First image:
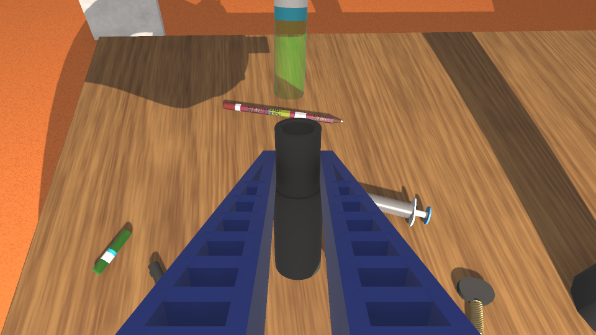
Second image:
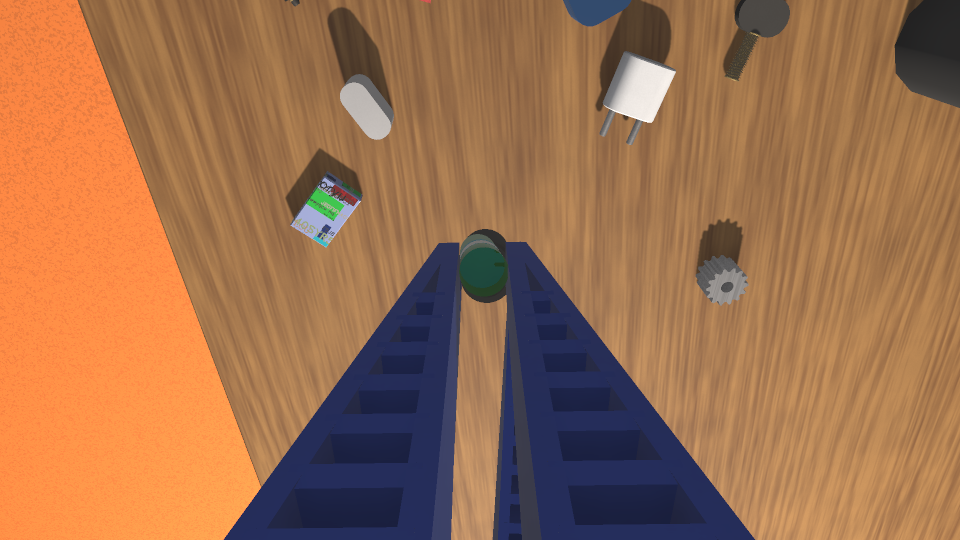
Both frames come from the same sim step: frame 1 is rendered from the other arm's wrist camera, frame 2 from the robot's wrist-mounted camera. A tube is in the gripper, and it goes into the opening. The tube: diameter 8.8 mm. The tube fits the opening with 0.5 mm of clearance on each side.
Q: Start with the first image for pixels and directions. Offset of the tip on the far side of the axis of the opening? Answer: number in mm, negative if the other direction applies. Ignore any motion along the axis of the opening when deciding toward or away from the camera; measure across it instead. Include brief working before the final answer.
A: Tip at [289, 95], opening at [297, 127]
Gap along the axis ≈ 6.9 mm
Pushed straight in, it lands at [289, 116]
Its miss has a component of 10.5 px to the far side
Scale that way ≈ 1.41 px/mm
Offset = 10.5 / 1.41 = 7.4 mm
Answer: 7.4

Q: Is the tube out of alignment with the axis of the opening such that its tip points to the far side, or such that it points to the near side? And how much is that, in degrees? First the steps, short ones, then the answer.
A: If it were straight, the tube would be seen about 69° from end-on
It's seen about 71° from end-on
Its rear end leans 71 - 69 = 2° to the far side, so its tip points to the near side
Answer: 2 degrees to the near side

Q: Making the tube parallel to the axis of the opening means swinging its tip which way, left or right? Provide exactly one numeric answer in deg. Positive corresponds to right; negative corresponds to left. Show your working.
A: Tip at [289, 95]
20 mm back along its center line: [290, 23]
If it were straight, that would be at [288, 24]
The difference has a component of 2.3 px right
At about 3.73 px/mm, that's 2.3 / 3.73 = 0.6 mm
Its rear end leans asin(0.6 / 20) = 2° that way, so its tip points left
Answer: 2

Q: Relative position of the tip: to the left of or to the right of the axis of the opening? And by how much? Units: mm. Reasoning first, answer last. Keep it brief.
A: Tip at [289, 95], opening at [297, 127]
Gap along the axis ≈ 6.9 mm
Pushed straight in, it lands at [289, 116]
Its miss has a component of 8.5 px left
Scale that way ≈ 3.37 px/mm
Offset = 8.5 / 3.37 = 2.5 mm
Answer: 2.5 mm left
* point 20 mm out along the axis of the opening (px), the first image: [297, 57]
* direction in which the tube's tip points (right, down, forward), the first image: [-0.03, 0.87, 0.49]
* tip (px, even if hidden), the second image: [477, 251]
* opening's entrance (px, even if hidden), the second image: [486, 277]
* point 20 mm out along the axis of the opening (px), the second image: [487, 291]
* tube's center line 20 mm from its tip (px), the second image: [480, 259]
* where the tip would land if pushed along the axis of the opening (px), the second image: [477, 248]

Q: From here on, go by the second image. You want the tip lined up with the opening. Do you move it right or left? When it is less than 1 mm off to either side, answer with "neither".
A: right

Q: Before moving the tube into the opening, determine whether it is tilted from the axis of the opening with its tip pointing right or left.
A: left

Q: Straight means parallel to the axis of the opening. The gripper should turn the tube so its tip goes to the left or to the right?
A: So the tip goes to the right.
